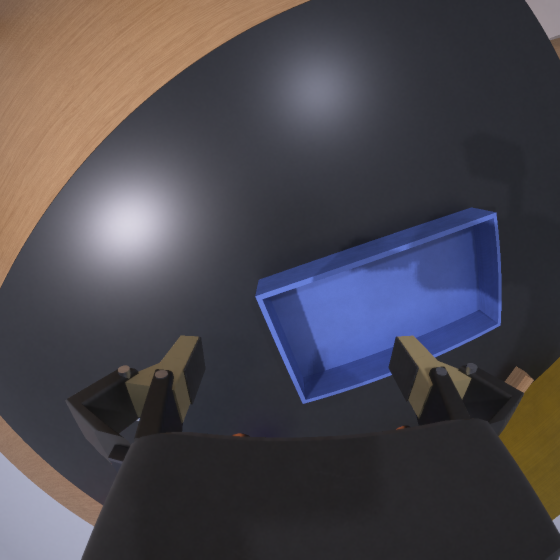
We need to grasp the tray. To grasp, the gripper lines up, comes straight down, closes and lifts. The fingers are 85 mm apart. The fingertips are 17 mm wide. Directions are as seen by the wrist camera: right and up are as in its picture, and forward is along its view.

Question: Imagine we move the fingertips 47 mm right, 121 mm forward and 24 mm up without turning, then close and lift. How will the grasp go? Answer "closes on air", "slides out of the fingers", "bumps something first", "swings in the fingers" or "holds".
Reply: bumps something first
